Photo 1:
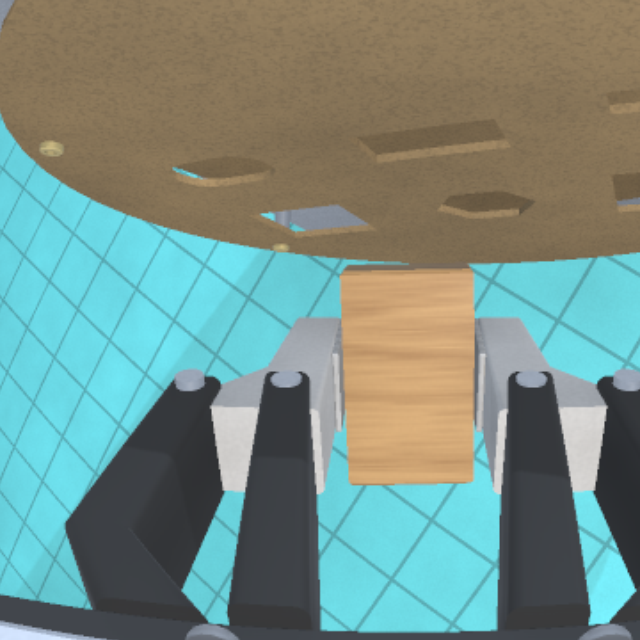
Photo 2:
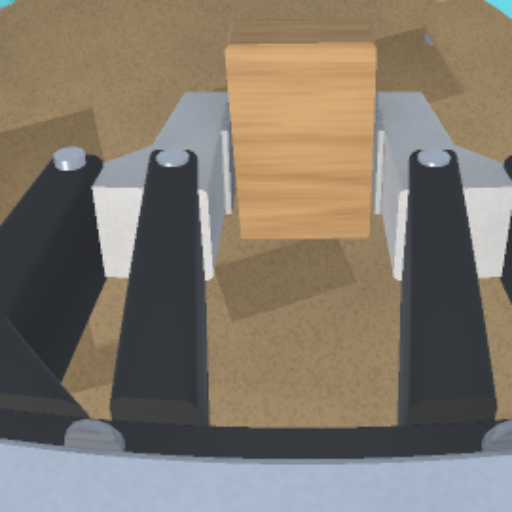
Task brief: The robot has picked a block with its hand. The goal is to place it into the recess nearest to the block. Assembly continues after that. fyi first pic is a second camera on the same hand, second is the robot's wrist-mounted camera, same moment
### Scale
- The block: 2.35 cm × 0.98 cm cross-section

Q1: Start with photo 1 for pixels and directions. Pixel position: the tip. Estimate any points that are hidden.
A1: (406, 266)

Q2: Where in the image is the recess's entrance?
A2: (430, 142)

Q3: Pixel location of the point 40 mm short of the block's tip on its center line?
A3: (411, 470)

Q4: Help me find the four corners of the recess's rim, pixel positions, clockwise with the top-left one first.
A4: (347, 138), (494, 119), (511, 147), (376, 163)

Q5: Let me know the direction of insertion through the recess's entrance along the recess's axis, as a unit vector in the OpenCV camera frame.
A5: [0.00, -0.98, 0.18]

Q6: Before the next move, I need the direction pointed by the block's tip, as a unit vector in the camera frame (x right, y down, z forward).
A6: [-0.02, -0.99, -0.16]

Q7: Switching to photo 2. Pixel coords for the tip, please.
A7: (305, 223)

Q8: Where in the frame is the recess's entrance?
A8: (284, 273)

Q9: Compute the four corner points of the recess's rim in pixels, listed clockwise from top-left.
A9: (212, 264), (333, 227), (356, 282), (231, 322)

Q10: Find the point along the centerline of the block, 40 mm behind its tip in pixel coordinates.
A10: (300, 36)

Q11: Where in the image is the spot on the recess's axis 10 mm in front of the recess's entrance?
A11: (283, 253)

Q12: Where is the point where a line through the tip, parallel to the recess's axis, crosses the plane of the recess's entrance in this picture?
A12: (305, 276)

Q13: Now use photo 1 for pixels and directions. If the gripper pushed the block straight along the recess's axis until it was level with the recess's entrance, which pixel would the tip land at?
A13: (407, 141)

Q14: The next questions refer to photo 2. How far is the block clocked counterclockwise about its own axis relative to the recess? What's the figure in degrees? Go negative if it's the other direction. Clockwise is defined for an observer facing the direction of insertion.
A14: -19.6

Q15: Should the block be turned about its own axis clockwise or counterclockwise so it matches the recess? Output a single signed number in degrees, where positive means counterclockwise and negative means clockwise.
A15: 19.6

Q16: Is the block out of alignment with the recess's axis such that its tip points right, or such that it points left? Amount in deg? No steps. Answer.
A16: Right, 0.7°

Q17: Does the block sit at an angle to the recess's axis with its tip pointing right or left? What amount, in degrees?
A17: Right, 0.7°

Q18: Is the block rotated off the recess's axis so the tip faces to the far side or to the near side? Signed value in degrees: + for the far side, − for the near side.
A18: -19.4

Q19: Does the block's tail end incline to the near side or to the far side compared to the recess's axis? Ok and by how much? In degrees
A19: Far side, 19.4°

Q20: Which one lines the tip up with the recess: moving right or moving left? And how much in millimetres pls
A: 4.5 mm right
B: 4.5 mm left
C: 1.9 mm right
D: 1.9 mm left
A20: B

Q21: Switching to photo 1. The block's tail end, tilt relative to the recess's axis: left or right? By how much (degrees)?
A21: Right, 0.9°

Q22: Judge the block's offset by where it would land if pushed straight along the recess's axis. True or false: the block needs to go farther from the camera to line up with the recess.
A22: True

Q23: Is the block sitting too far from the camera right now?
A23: No
